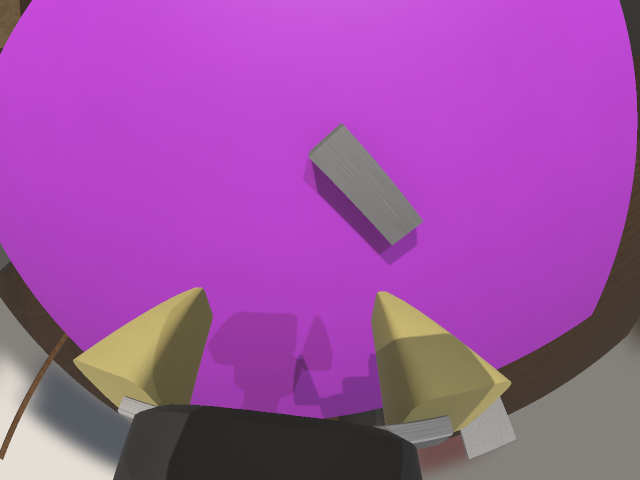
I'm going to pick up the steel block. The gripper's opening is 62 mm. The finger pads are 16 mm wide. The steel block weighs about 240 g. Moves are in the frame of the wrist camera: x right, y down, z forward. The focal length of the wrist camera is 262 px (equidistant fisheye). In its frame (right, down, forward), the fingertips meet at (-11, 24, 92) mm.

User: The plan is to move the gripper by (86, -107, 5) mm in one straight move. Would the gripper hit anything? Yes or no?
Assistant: No

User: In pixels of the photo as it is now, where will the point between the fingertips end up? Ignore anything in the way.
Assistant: (469, 74)

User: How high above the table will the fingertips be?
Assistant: 28 mm
